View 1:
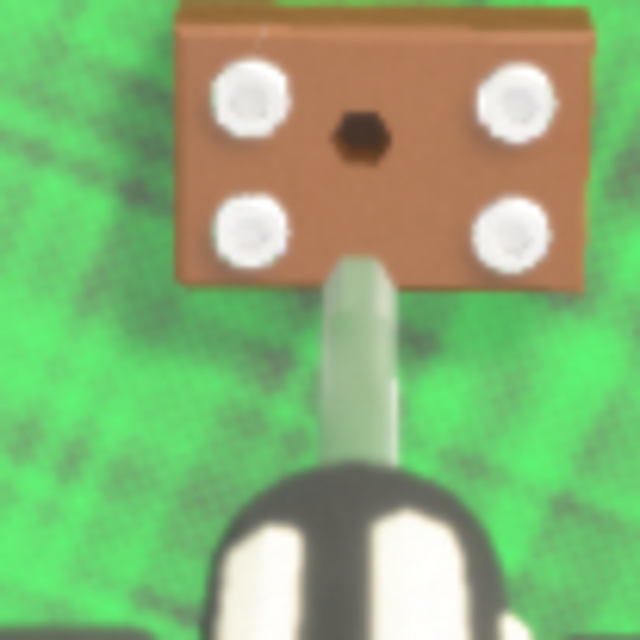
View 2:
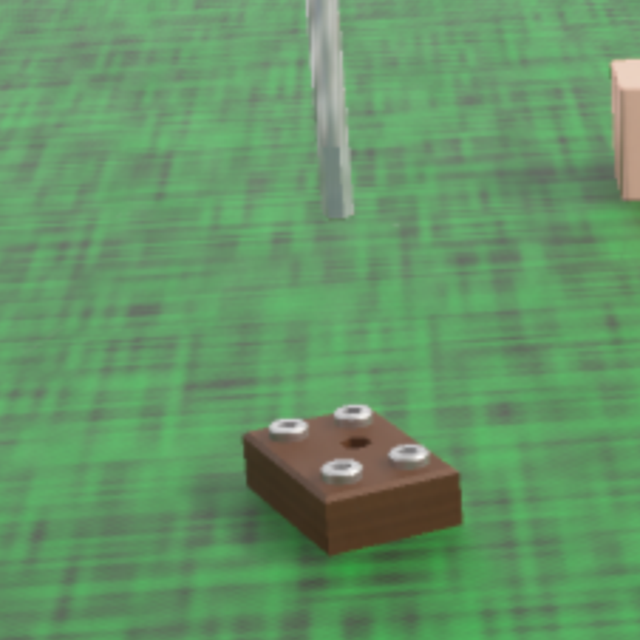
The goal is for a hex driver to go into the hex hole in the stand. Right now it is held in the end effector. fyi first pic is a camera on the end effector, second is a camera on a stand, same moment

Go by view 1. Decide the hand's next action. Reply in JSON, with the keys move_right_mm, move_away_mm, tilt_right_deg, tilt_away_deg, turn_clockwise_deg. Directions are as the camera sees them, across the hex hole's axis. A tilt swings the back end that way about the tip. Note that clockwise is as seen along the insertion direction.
{"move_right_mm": 0.0, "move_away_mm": 0.0, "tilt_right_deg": 0, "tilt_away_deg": 0, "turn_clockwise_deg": 0}
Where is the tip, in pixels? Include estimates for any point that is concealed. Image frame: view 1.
[358, 285]
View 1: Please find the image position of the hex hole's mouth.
[361, 139]
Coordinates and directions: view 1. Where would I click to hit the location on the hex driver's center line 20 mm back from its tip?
[357, 406]
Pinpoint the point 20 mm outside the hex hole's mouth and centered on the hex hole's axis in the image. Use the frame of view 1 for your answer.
[360, 224]
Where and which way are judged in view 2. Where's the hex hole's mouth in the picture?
[356, 443]
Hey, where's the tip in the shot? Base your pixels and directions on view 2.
[338, 216]
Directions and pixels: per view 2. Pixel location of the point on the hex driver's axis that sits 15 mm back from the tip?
[329, 105]
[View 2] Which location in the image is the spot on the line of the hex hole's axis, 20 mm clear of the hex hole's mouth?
[345, 303]
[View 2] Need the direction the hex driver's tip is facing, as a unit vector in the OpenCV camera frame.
[0.04, 0.92, 0.38]
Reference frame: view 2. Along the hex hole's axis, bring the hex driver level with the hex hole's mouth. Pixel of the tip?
[356, 442]
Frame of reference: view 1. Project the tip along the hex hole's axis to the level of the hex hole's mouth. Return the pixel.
[360, 138]
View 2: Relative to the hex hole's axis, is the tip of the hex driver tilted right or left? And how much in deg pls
0°
